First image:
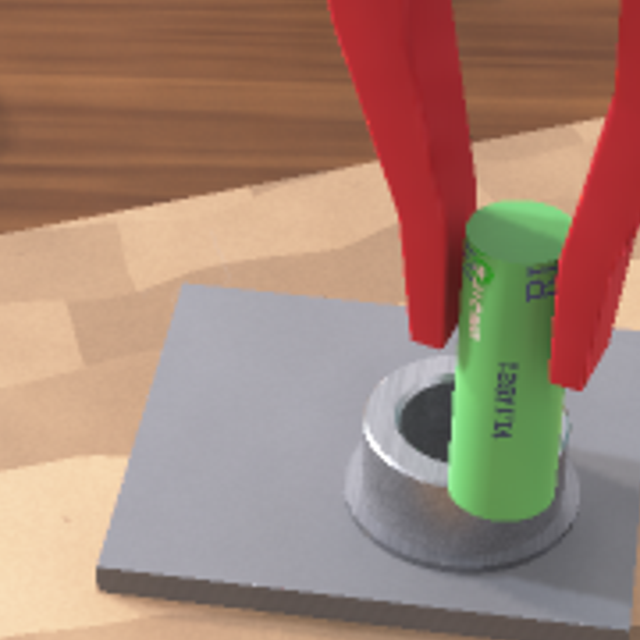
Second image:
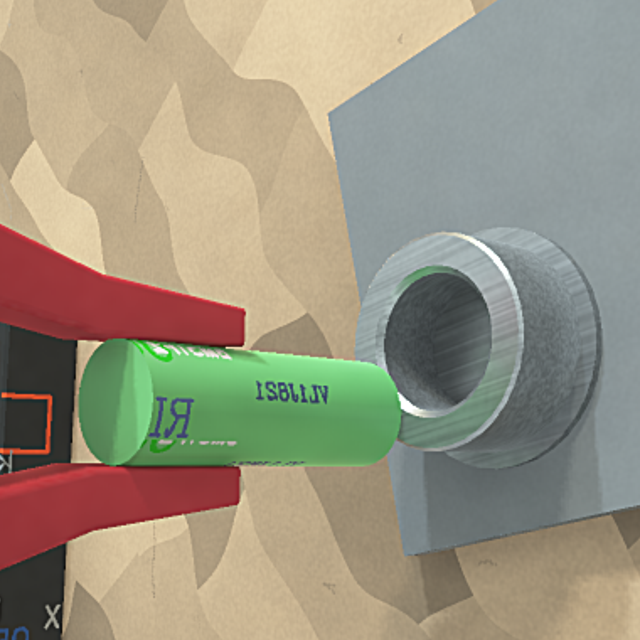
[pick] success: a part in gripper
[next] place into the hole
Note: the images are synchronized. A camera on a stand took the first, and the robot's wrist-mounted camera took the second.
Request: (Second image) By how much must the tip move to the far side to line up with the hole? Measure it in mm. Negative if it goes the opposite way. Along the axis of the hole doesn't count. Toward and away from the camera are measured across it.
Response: -9.9
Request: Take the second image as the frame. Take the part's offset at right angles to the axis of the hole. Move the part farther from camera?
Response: No
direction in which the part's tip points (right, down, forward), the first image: [-0.01, 0.82, 0.58]
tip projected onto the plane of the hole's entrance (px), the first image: (501, 489)
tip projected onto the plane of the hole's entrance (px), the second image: (363, 414)
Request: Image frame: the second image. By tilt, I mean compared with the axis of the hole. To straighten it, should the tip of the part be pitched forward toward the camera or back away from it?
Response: The tip should be pitched forward toward the camera.
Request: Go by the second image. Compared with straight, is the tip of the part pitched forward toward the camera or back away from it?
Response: The tip is pitched back away from the camera.
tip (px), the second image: (361, 414)
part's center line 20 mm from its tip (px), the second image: (238, 407)
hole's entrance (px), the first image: (466, 418)
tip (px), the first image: (501, 486)
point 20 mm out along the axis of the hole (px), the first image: (474, 289)
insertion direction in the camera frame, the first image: [0.01, 0.79, 0.61]
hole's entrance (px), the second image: (430, 341)
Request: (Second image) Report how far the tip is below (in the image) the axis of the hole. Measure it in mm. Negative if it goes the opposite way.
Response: 9.2
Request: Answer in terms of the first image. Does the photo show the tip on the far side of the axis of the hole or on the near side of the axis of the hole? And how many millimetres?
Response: 12.6 mm to the near side
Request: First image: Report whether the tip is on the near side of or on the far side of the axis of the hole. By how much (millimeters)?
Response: 12.6 mm to the near side
